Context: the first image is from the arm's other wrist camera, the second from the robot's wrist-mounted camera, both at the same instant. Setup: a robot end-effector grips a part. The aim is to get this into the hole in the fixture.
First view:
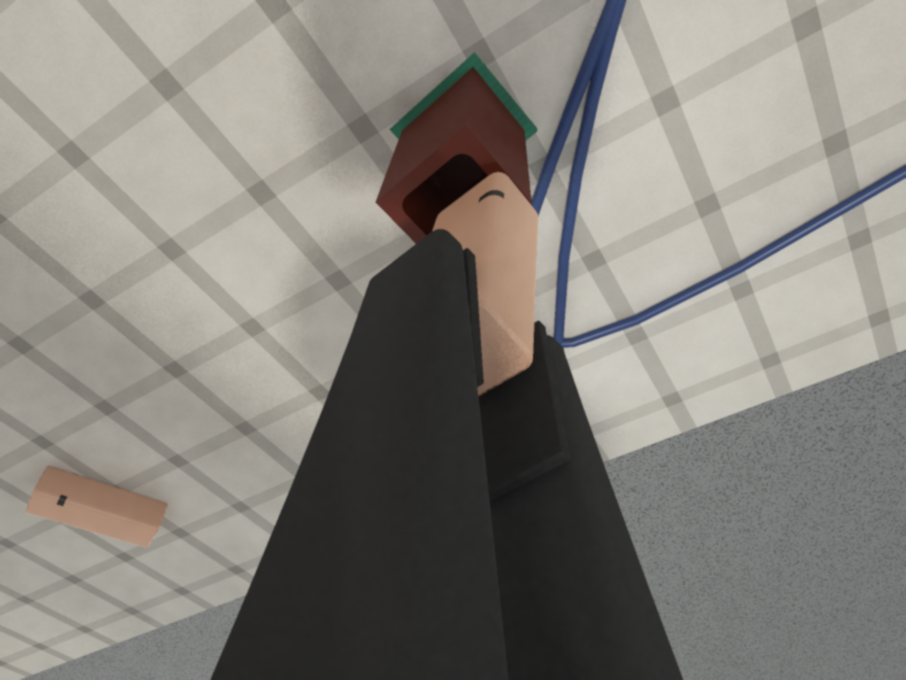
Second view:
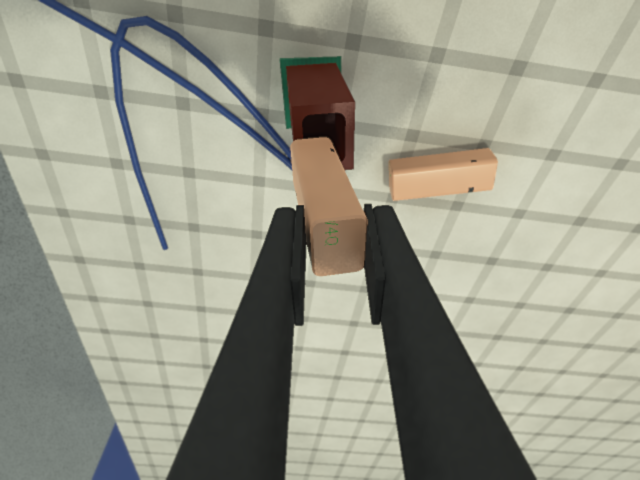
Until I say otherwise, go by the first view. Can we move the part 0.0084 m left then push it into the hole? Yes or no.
No. Swing the part's tail end 3.8 degrees right, pivoting on its tip. Then make that move, and guide it straight in.
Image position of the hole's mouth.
[452, 202]
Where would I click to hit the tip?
[487, 218]
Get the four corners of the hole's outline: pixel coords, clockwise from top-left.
[396, 204], [463, 147], [510, 201], [443, 252]
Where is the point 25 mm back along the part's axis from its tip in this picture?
[477, 269]
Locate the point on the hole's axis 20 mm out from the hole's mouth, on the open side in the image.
[447, 240]
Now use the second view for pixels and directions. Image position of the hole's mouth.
[324, 140]
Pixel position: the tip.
[311, 162]
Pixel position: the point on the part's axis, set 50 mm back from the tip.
[335, 235]
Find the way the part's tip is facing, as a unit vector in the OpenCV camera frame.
[-0.16, -0.59, 0.79]
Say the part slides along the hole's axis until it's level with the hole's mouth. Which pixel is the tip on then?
[310, 154]
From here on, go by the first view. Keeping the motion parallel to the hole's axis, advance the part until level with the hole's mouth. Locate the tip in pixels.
[487, 206]
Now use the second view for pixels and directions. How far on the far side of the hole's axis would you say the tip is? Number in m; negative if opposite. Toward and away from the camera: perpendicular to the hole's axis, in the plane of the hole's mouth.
0.0048
